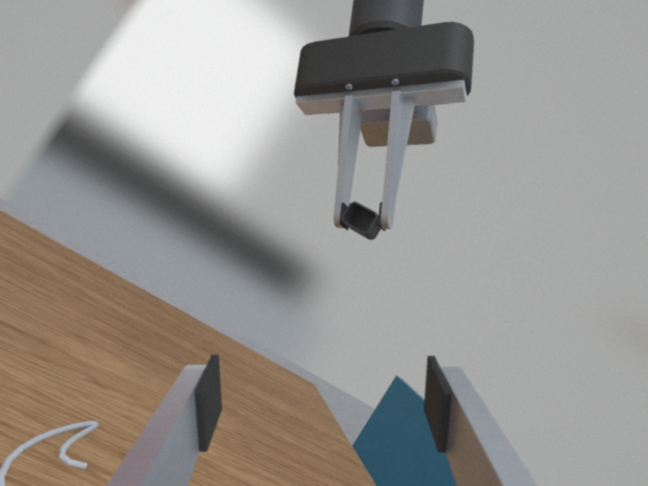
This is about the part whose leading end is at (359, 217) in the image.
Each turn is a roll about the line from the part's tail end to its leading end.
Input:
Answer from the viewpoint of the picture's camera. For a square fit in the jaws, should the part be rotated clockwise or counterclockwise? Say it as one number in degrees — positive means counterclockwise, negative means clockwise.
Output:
27
